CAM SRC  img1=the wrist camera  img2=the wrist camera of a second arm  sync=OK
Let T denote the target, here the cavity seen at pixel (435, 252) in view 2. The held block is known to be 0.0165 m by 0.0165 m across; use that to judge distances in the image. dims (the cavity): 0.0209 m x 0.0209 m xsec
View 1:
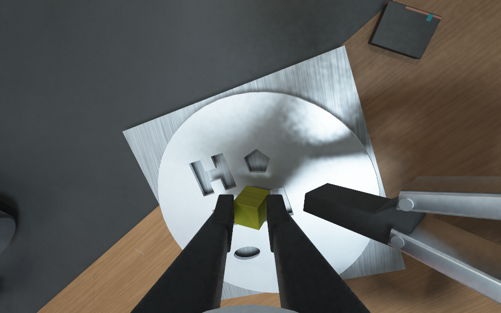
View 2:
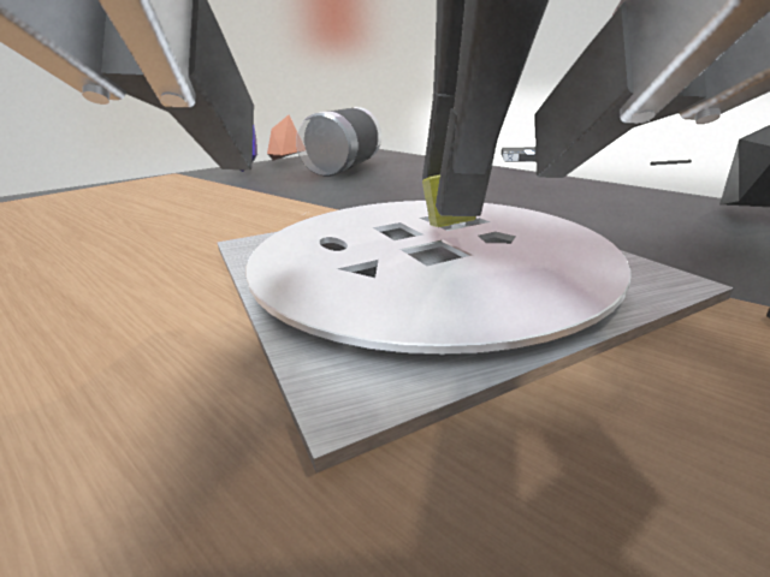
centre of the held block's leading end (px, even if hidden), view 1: [259, 198]
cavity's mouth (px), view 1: [273, 204]
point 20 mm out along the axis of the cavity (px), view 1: [270, 220]
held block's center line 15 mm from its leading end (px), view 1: [249, 211]
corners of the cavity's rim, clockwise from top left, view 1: [254, 195], [283, 187], [293, 214], [264, 221]
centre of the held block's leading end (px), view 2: [452, 223]
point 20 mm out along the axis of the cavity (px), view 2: [436, 204]
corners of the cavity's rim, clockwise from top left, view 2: [400, 249], [441, 240], [471, 254], [427, 265]
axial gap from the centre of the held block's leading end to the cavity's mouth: 0.91 cm
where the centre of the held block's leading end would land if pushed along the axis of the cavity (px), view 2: [451, 243]
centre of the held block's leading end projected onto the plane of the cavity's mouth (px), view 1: [261, 191]
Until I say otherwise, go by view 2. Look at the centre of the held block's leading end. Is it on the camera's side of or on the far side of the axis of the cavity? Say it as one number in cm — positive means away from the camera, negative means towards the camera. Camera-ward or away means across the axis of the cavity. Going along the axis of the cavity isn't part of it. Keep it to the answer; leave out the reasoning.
1.07
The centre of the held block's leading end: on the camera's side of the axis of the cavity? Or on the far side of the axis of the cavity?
far side
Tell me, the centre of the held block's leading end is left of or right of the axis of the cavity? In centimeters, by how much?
0.68 cm right
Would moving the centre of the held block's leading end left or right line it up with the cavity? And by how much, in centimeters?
0.68 cm left
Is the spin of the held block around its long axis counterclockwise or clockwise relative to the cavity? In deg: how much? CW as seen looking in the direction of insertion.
20.7° clockwise
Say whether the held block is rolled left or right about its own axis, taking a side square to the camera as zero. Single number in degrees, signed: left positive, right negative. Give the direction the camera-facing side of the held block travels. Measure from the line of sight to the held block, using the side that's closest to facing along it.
-13.1
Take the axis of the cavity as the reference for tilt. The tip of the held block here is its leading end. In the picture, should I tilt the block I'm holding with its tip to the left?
Yes
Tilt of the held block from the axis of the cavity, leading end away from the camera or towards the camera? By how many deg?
12.9° towards
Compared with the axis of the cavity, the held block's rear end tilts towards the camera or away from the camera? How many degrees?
12.9° away
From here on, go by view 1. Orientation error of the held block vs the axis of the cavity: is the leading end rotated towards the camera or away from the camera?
towards
